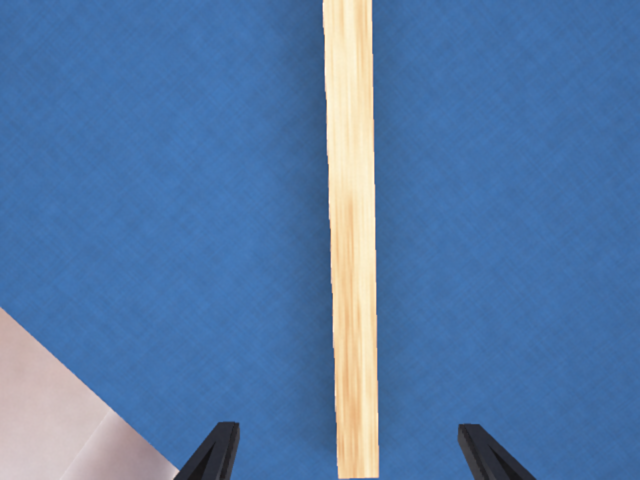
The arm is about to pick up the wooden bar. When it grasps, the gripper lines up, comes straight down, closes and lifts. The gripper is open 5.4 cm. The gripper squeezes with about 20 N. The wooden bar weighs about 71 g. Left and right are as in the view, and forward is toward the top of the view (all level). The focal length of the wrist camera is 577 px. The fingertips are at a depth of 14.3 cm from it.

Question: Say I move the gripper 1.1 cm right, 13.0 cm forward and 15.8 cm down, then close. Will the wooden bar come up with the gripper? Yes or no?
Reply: Yes
